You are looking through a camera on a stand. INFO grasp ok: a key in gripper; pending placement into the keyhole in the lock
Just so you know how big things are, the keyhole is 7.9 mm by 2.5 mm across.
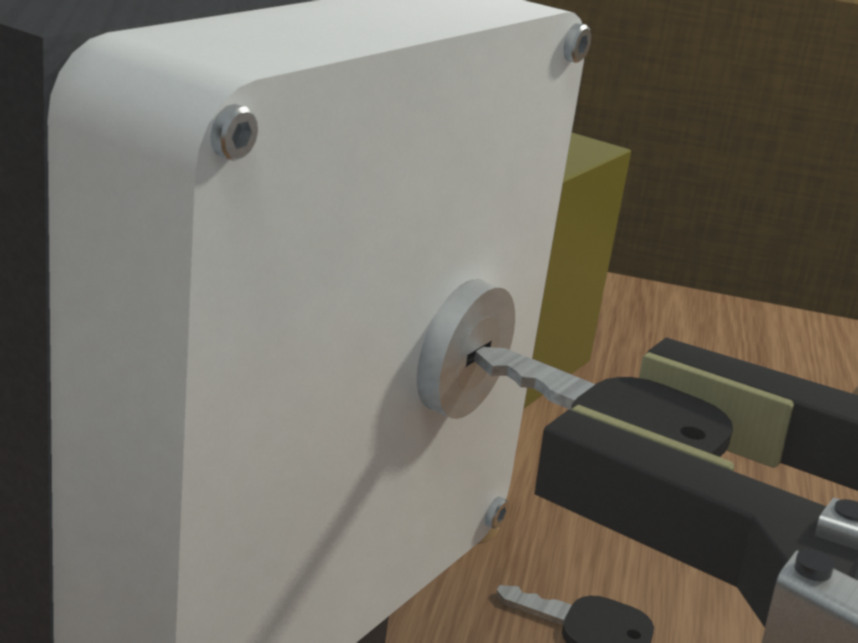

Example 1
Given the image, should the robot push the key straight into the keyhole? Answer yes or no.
Yes. It's lined up and straight, so guide it straight in.
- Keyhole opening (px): (478, 353)
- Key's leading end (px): (478, 354)
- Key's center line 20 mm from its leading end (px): (581, 396)
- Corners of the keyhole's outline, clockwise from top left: (467, 354), (491, 340), (489, 352), (465, 367)
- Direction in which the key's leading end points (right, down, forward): [-0.82, -0.33, 0.47]
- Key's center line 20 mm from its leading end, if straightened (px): (582, 396)
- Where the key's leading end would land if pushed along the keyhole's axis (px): (477, 353)
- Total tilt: 0°
